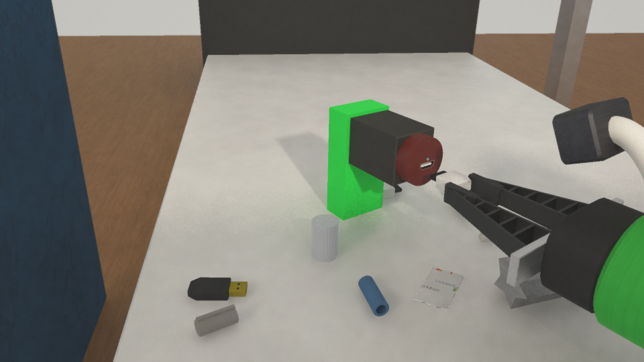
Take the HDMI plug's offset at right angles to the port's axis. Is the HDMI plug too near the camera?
No
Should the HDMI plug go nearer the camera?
Yes
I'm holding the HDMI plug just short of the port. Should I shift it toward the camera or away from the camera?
I should shift it toward the camera.
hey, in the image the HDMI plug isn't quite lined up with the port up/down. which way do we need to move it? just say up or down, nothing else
up
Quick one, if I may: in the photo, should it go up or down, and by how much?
Up, 3.9 mm
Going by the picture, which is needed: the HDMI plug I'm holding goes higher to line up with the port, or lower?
higher
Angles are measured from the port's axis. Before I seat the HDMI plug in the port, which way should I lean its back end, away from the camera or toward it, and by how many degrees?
Away from the camera, by 5 degrees.
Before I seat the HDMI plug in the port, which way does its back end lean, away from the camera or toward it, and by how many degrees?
Toward the camera, by 5 degrees.
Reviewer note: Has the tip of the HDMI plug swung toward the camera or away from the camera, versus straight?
The tip has swung 5° away from the camera.
